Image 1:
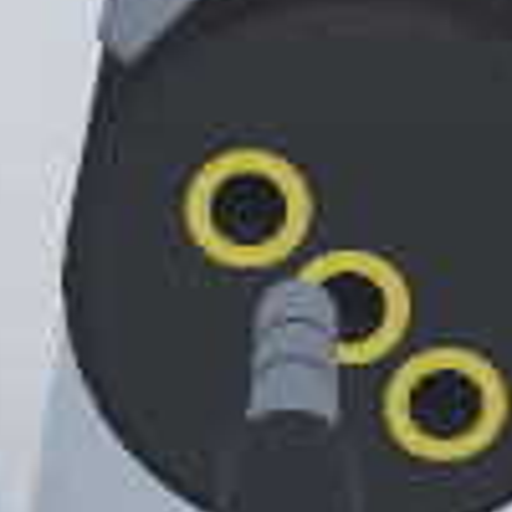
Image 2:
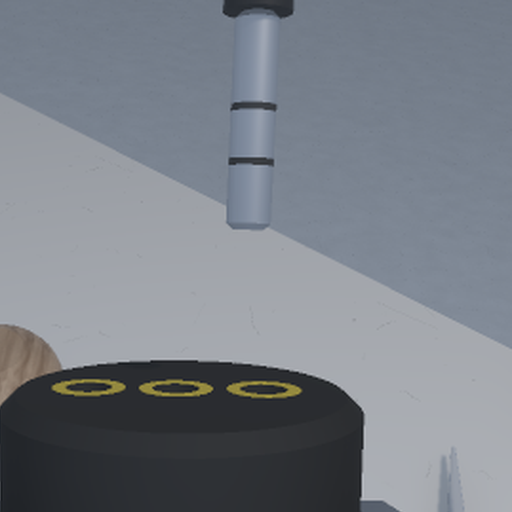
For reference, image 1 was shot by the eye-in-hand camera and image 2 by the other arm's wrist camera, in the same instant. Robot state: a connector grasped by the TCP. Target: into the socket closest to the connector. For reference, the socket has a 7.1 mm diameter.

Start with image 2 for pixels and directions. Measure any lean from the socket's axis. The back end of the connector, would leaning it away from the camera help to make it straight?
No

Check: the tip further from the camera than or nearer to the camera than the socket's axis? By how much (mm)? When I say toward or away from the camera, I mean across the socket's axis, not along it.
nearer, 2.6 mm

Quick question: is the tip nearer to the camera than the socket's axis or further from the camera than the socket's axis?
nearer

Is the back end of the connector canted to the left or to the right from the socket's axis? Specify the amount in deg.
right, 2°
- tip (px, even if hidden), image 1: (297, 312)
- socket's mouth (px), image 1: (248, 209)
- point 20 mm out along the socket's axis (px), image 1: (249, 289)
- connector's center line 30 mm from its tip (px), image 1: (290, 474)
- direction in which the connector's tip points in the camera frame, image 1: [0.05, -0.27, 0.96]
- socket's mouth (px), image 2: (263, 389)
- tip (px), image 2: (247, 229)
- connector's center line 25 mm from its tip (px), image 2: (256, 49)
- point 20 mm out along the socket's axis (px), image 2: (266, 255)
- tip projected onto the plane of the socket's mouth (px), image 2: (244, 392)
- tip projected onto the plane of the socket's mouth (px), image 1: (290, 214)
